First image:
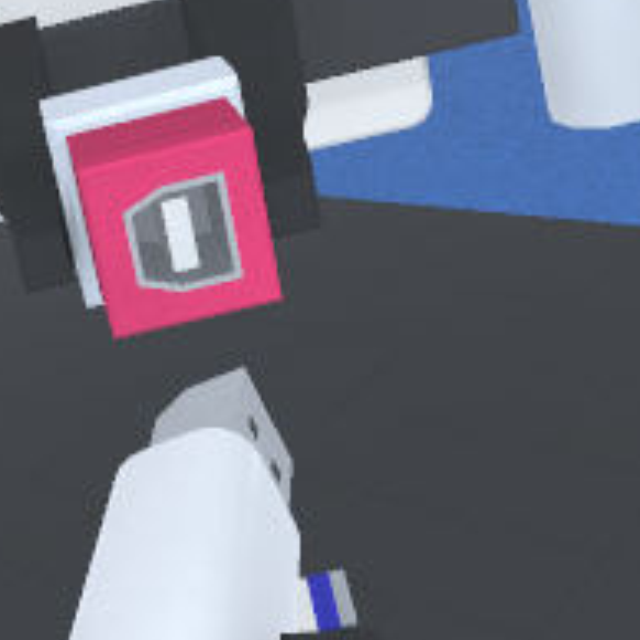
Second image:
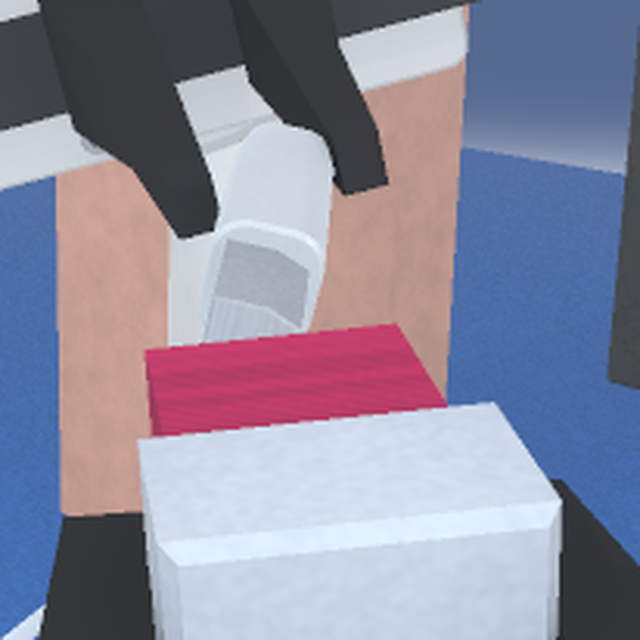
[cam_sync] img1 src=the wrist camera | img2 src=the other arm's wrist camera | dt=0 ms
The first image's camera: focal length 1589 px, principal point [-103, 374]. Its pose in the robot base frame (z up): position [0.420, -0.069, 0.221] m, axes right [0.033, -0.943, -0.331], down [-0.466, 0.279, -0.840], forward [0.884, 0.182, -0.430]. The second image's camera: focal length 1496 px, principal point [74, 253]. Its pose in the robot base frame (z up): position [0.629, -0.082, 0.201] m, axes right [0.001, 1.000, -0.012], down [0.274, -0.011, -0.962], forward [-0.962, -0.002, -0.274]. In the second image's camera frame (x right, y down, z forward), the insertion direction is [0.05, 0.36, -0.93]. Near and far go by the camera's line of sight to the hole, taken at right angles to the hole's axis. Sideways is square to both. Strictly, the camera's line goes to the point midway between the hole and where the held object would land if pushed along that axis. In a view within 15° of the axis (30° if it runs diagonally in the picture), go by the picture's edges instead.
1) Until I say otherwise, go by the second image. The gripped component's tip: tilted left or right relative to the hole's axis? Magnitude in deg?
left, 13 deg
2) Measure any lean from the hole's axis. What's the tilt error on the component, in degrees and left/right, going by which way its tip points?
13° left
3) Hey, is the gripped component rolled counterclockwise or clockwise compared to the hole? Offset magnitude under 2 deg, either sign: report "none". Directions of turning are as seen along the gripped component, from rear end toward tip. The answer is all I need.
counterclockwise
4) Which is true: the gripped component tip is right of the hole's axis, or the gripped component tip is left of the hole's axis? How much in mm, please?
right, 0.6 mm
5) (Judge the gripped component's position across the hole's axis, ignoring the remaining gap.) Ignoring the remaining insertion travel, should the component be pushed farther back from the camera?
No.
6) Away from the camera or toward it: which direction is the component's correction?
Toward the camera.
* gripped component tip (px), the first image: [220, 431]
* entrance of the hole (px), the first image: [181, 237]
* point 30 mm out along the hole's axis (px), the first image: [247, 366]
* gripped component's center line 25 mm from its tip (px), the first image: [189, 620]
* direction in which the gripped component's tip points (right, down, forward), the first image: [0.25, -0.40, 0.88]
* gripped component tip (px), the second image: [248, 351]
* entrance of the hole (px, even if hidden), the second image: [275, 449]
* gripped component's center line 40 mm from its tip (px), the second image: [280, 177]
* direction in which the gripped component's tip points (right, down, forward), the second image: [-0.19, 0.39, -0.90]
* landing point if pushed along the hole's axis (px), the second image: [315, 531]
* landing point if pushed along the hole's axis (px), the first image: [169, 309]
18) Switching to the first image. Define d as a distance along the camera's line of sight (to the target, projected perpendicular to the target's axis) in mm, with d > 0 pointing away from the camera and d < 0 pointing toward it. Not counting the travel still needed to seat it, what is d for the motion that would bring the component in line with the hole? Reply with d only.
-5.4
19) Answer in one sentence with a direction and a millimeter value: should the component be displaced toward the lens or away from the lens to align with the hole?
It should be displaced 5.4 mm toward the lens.
